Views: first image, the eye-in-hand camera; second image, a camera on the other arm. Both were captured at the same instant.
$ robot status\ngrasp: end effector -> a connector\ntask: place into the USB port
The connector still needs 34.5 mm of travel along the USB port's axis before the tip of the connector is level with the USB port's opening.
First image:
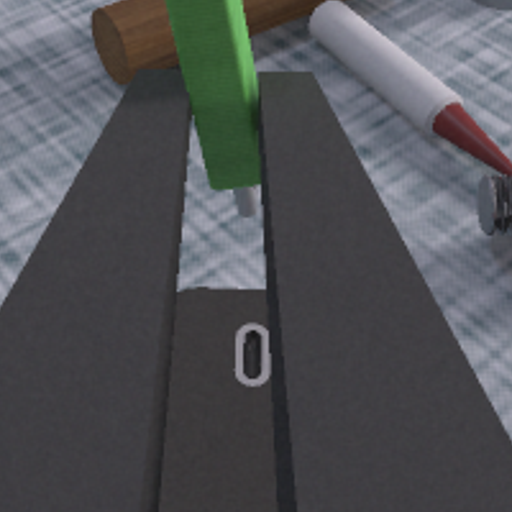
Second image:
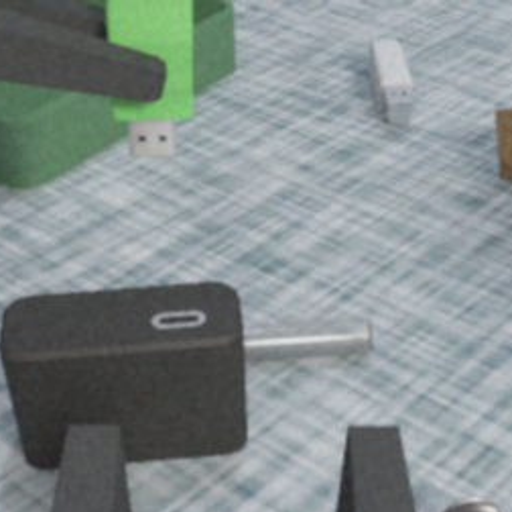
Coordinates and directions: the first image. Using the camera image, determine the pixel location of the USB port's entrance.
(252, 354)
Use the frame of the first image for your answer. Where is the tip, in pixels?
(247, 196)
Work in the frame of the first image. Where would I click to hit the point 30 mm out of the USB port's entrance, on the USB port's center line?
(259, 210)
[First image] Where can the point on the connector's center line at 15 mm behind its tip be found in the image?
(227, 99)
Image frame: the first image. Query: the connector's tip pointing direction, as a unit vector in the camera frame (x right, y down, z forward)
[0.19, 0.83, 0.53]
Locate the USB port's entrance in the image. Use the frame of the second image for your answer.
(178, 319)
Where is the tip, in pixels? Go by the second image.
(152, 155)
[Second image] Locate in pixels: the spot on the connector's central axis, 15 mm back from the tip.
(150, 67)
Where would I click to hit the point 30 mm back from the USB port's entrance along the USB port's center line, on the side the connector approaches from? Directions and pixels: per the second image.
(166, 182)
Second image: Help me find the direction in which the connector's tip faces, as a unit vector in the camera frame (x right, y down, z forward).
[-0.02, 0.84, 0.54]
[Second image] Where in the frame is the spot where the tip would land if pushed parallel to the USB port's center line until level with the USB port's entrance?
(168, 316)
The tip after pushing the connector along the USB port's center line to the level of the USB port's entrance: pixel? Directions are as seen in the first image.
(241, 365)
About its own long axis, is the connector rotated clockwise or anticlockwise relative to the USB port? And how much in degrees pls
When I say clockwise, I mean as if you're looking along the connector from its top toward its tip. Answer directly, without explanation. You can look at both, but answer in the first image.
Anticlockwise, 2°
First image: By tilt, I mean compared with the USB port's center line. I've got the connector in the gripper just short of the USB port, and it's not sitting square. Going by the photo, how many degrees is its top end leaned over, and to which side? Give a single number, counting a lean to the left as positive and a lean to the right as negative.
11°
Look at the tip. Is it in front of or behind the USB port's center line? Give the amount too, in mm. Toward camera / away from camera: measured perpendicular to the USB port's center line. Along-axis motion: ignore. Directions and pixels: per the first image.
In front, 2.0 mm
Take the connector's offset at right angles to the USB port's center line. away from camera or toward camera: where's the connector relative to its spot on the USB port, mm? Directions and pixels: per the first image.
toward camera, 2.0 mm
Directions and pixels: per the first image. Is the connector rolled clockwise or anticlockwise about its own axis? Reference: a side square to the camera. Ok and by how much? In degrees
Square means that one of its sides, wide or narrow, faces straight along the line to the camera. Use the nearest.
Clockwise, 8°
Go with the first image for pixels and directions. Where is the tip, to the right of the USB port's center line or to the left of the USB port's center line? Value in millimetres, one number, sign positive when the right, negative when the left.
-1.5
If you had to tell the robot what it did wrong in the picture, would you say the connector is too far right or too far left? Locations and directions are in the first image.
I'd say it's too far left.
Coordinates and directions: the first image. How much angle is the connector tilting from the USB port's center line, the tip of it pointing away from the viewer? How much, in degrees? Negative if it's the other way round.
-4
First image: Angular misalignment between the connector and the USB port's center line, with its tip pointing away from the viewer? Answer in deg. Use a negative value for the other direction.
-4
